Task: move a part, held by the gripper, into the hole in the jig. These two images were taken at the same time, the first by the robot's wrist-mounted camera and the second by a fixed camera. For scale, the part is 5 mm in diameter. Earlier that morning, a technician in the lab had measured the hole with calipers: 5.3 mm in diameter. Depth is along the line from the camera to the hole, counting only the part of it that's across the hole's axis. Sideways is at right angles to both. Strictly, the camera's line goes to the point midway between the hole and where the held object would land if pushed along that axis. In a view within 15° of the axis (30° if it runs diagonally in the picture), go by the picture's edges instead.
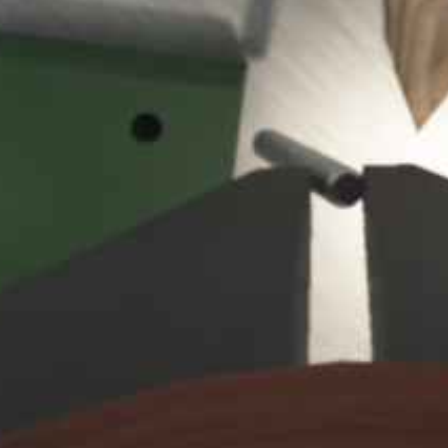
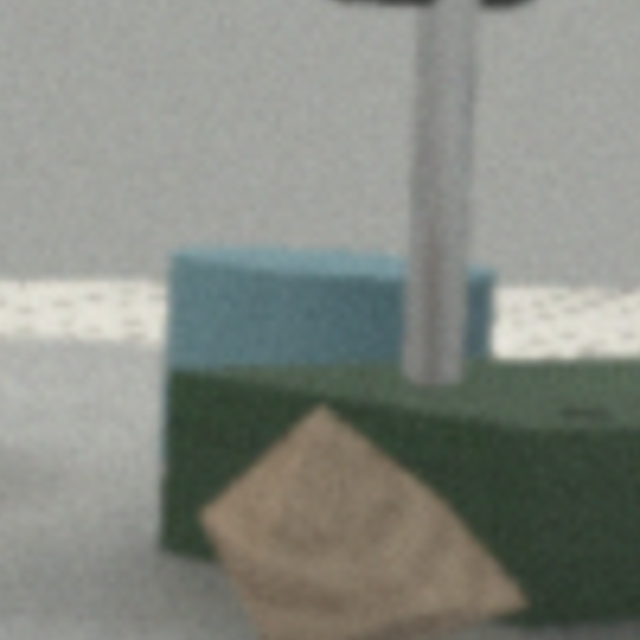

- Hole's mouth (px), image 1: (146, 127)
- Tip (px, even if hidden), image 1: (266, 143)
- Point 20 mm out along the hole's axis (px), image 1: (116, 176)
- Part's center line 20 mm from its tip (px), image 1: (299, 162)
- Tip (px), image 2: (433, 378)
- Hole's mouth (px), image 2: (586, 414)
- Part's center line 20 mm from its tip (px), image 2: (442, 162)
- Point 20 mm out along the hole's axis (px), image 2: (601, 184)
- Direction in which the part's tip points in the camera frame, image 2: [-0.03, 0.88, 0.47]
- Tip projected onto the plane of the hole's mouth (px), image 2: (430, 422)
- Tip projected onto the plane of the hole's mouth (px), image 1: (267, 135)
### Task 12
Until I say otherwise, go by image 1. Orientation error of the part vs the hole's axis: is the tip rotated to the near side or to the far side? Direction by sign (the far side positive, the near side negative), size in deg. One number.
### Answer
19
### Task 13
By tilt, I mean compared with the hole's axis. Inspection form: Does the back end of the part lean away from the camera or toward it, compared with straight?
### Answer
The back end leans 19° toward the camera.
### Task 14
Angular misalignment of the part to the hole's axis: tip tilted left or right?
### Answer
Left
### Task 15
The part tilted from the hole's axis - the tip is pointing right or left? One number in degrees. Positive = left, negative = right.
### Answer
12
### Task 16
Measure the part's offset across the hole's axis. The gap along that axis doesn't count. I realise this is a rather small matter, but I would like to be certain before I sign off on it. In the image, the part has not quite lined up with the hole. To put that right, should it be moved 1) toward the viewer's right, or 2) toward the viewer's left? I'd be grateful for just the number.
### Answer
2
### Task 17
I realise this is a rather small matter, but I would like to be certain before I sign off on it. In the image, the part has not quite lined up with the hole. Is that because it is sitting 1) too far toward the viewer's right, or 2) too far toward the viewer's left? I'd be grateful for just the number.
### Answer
1
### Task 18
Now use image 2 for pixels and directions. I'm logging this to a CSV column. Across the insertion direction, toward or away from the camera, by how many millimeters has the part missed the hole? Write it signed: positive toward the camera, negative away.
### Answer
15
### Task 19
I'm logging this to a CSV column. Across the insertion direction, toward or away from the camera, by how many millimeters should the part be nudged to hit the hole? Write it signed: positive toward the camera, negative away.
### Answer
-15
